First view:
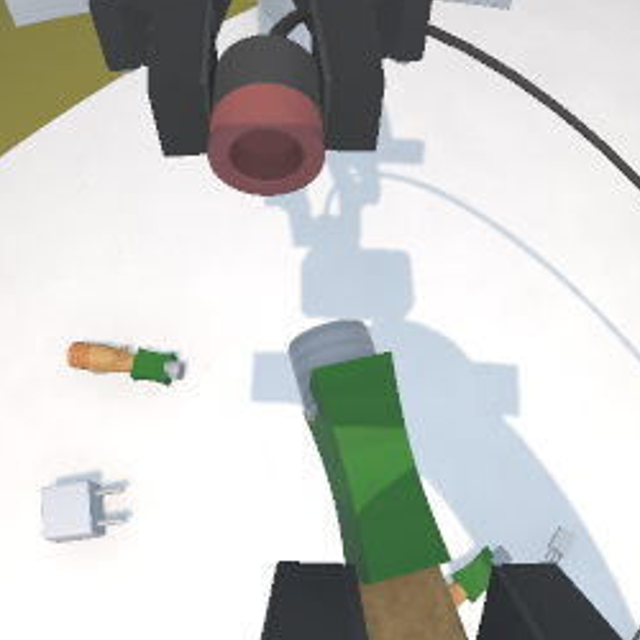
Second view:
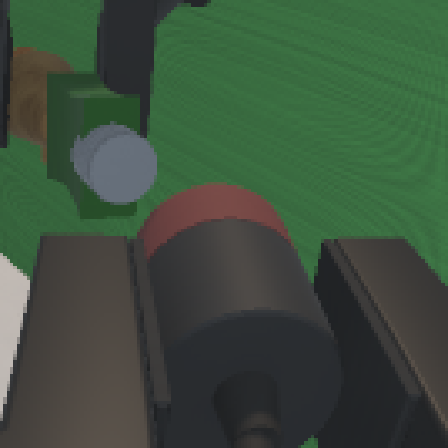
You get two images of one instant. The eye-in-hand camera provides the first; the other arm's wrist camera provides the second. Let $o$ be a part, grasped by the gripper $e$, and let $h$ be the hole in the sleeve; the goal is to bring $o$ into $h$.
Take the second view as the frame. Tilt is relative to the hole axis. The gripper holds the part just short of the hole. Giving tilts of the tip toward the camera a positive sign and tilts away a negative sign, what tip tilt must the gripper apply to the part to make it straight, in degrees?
-3.9°
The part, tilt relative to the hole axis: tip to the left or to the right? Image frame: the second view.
Right
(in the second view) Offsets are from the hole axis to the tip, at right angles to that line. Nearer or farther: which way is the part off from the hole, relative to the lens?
Farther
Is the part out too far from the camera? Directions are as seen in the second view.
Yes
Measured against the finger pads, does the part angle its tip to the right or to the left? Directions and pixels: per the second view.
Right
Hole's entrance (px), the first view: (266, 157)
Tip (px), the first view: (327, 337)
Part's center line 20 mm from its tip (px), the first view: (370, 484)
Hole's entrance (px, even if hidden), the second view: (210, 257)
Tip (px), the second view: (124, 170)
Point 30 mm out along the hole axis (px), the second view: (181, 153)
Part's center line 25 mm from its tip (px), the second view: (80, 132)
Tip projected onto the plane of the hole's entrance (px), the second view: (136, 281)
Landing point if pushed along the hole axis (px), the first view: (319, 173)
